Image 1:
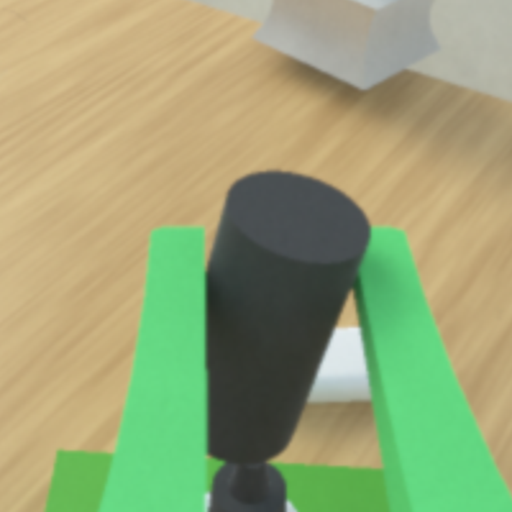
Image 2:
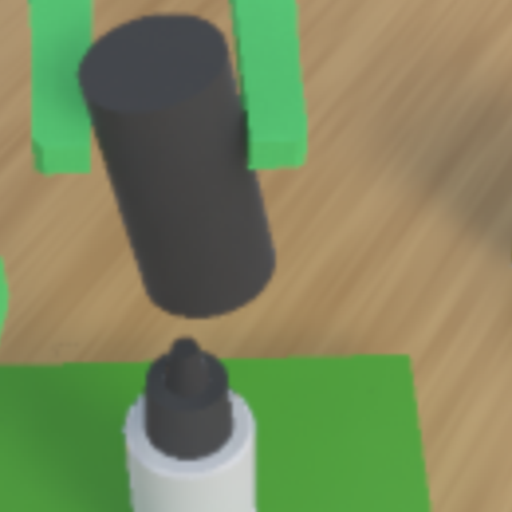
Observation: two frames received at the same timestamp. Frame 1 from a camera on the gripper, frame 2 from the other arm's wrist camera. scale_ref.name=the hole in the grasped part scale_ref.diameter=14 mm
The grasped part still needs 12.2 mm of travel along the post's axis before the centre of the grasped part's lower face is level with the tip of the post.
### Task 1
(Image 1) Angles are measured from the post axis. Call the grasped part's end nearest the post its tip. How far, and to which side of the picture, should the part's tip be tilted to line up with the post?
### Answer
9.7° to the right

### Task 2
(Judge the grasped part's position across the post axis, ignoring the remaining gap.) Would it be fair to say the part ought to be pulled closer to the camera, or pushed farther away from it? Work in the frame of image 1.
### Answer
pushed

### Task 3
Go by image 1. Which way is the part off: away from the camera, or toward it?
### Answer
toward

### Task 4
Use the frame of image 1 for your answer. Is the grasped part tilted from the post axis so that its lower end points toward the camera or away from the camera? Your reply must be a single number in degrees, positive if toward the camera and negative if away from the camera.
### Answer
1.2

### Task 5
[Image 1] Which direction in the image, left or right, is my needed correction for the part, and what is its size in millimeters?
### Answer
Right, 3 mm
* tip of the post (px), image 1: (252, 458)
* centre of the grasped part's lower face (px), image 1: (232, 414)
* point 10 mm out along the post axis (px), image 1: (257, 412)
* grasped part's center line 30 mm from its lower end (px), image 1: (287, 248)
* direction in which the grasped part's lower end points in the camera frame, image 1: [-0.21, 0.79, 0.58]
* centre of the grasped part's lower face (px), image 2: (209, 268)
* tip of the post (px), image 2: (184, 347)
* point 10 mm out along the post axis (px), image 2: (182, 295)
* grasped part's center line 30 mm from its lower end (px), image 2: (161, 95)
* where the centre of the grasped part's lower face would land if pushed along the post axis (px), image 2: (211, 331)
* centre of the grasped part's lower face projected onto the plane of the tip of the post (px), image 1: (227, 471)
